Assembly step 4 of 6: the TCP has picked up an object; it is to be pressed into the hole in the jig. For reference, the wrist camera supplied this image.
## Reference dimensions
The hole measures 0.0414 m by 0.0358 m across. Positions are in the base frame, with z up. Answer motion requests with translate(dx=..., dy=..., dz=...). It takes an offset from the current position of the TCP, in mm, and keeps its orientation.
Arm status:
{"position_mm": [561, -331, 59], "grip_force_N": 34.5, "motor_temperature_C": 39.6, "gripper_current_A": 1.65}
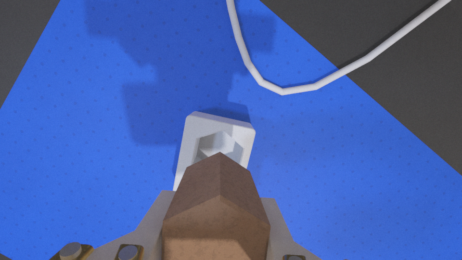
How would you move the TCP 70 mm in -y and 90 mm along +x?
translate(dx=90, dy=-70, dz=0)
